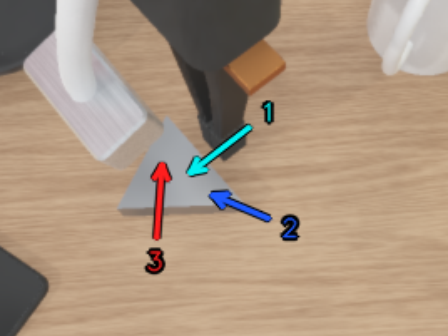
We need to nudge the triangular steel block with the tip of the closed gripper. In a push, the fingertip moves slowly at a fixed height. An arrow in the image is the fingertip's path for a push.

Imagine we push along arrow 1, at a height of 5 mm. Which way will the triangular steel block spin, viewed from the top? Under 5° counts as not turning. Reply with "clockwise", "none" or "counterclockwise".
none
